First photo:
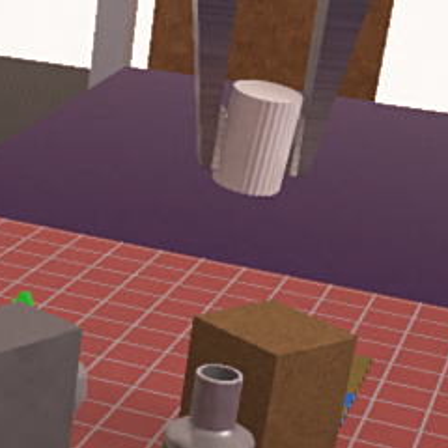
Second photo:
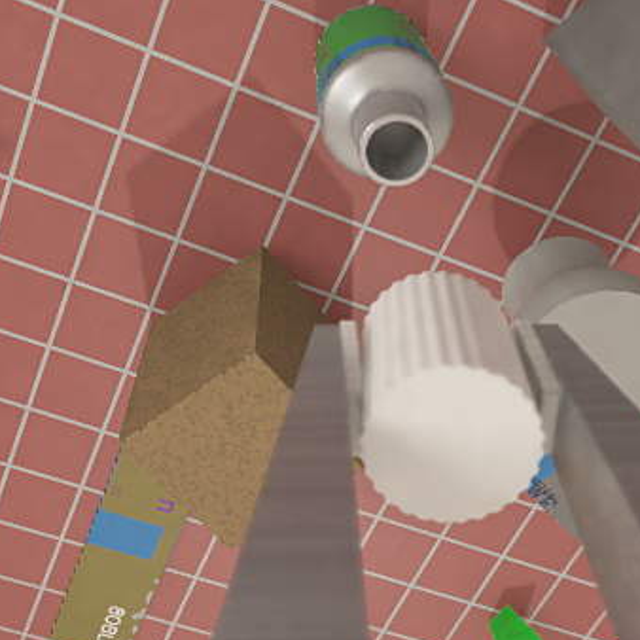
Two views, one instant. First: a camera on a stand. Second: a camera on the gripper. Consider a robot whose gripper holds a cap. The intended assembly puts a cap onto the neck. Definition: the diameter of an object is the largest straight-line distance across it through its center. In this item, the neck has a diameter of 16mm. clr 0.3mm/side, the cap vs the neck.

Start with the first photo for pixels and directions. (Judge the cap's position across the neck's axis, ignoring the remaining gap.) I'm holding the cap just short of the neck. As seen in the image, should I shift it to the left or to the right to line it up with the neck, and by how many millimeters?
To the right, 1 mm
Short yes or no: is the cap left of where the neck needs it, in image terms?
Yes
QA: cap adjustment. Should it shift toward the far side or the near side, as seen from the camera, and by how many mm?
Near side, 8 mm
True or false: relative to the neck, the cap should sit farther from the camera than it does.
False
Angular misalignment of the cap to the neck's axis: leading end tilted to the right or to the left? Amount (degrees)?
Left, 5°
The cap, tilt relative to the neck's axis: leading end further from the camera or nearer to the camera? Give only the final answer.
Further
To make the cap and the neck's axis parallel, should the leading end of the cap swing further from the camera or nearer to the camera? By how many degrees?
Nearer, 4°
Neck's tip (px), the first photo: [219, 373]
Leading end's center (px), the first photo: [245, 182]
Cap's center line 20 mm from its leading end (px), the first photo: [260, 123]
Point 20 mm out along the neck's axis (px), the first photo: [228, 318]
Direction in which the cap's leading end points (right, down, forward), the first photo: [-0.15, 0.85, 0.51]
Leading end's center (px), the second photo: [434, 339]
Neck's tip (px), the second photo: [396, 151]
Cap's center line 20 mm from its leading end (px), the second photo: [445, 404]
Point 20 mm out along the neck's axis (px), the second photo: [407, 185]
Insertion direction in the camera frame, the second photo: [-0.03, -0.46, 0.89]
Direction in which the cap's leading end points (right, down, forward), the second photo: [0.04, -0.38, 0.93]
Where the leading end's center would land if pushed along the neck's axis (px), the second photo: [394, 186]
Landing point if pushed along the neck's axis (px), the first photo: [217, 364]
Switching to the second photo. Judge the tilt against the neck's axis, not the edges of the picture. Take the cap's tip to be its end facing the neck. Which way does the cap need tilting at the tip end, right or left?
Left
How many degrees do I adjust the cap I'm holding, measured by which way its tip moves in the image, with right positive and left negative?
-2°
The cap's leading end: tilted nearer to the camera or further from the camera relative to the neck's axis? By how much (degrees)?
Further, 6°
